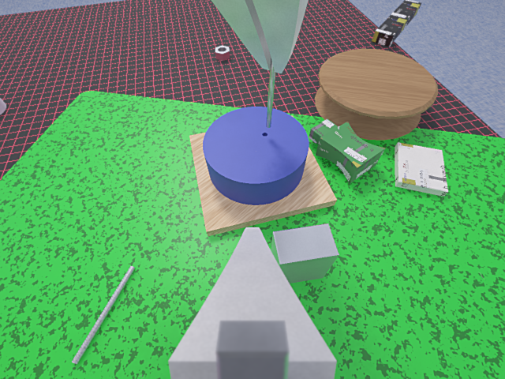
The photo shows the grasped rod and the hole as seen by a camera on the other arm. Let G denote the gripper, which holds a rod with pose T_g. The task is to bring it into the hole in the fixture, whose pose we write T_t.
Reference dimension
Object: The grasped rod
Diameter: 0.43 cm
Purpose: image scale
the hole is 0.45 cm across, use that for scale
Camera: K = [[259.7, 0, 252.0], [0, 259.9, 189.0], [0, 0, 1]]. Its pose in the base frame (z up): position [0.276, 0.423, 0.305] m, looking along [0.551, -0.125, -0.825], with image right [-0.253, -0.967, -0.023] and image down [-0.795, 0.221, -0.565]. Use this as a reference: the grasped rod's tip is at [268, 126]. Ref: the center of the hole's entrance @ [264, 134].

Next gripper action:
Tilt the rod's rear end 2.4 deg left and 11.9 deg toward the camera, pivoting on its tip. Move the rod 2.7 mm left and 1.0 mm away from the camera. Then guide it straight in.
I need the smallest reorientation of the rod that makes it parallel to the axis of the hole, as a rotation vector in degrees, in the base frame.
[-6, -11, 0]
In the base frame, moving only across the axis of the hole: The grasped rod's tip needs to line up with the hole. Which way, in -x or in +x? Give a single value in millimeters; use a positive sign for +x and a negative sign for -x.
+1.8
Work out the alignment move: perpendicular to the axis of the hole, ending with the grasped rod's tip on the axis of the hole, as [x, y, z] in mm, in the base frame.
[1.8, 2.3, 0.0]
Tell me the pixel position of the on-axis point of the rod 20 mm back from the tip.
[270, 103]
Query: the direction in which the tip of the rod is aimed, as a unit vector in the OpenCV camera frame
[-0.03, 0.72, 0.69]
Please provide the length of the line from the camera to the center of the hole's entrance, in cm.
22.8 cm
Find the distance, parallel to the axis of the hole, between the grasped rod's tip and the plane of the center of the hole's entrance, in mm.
9.9 mm
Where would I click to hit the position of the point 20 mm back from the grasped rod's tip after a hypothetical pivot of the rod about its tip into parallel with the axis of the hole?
[269, 106]
